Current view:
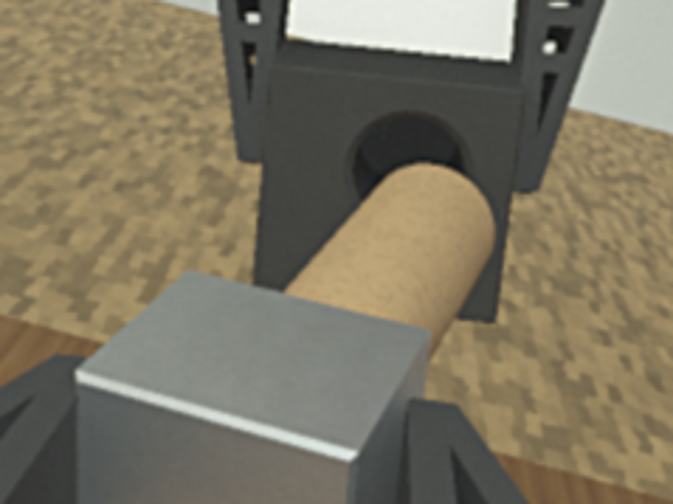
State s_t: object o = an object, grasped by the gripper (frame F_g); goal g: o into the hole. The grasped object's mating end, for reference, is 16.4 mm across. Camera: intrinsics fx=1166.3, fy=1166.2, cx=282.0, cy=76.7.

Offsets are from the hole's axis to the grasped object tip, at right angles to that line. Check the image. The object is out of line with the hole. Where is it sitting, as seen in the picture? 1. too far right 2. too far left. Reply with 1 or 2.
1

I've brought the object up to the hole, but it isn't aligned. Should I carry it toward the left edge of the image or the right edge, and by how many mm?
The left edge, 3 mm

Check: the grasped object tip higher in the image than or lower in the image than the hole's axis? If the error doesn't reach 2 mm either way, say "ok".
ok

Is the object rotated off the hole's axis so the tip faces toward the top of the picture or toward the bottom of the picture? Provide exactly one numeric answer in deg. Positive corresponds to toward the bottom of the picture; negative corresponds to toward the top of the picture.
-5.7

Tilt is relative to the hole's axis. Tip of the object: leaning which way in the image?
Right

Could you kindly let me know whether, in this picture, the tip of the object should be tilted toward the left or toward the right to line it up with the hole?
The tip should be tilted toward the left.
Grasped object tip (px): (430, 226)
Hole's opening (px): (408, 174)
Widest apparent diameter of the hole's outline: 114 px
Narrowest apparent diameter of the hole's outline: 109 px
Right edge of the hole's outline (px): (465, 175)
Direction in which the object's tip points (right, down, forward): [0.38, -0.26, 0.89]

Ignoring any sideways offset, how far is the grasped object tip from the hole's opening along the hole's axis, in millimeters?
Hard to tell when looking along the axis: roughly 10 to 28 mm. A side view would help.
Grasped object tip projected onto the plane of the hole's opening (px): (426, 177)
